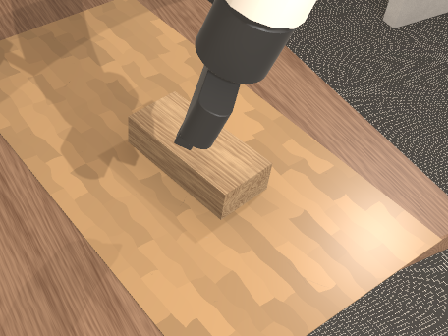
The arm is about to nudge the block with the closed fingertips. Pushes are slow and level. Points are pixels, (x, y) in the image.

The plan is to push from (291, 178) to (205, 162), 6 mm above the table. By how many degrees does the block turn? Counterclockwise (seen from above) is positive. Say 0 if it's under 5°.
-20
